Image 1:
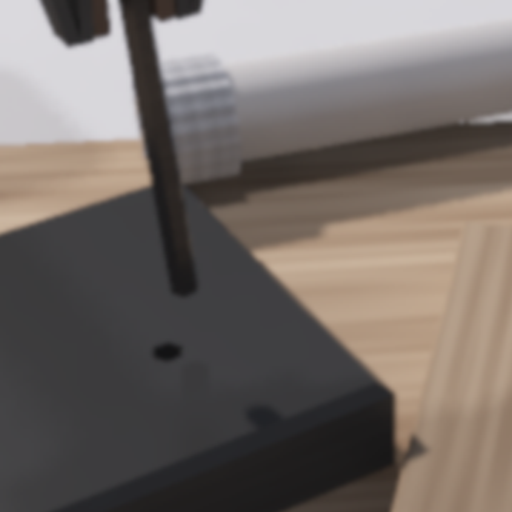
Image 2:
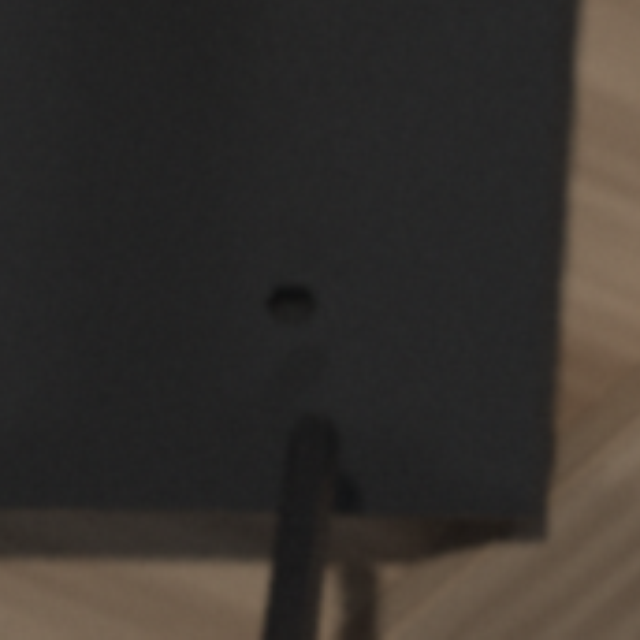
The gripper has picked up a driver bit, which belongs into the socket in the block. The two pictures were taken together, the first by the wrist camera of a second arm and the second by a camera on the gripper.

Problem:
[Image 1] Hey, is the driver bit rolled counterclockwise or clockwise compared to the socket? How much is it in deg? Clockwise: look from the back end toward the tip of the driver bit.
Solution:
counterclockwise, 1 degree
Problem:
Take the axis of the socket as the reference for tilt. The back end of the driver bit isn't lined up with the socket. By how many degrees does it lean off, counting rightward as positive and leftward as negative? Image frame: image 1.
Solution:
-4°
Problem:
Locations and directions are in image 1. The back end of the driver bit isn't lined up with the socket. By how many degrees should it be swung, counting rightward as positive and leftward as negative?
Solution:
+4°
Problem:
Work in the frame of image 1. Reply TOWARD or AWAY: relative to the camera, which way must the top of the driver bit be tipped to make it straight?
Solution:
AWAY
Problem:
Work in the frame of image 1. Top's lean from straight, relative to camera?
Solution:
6° toward the camera.
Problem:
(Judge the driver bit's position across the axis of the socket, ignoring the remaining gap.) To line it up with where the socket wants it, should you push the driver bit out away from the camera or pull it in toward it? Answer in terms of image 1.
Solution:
Push out
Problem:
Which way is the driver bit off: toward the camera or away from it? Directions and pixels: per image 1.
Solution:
Toward the camera, 2 mm.
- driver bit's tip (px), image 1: [185, 288]
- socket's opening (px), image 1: [167, 352]
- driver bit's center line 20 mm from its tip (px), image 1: [164, 170]
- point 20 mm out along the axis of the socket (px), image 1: [155, 230]
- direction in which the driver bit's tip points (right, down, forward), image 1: [-0.01, 0.68, 0.73]
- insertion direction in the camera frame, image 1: [-0.04, 0.77, 0.64]
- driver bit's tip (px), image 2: [315, 430]
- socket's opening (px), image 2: [291, 304]
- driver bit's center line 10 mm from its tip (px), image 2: [304, 522]
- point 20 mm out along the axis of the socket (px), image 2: [293, 458]
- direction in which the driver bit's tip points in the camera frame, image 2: [0.12, -0.40, 0.91]
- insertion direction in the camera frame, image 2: [0.02, -0.33, 0.94]
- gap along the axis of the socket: 12 mm
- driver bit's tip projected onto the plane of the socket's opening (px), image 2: [313, 340]
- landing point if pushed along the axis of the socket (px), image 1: [191, 360]
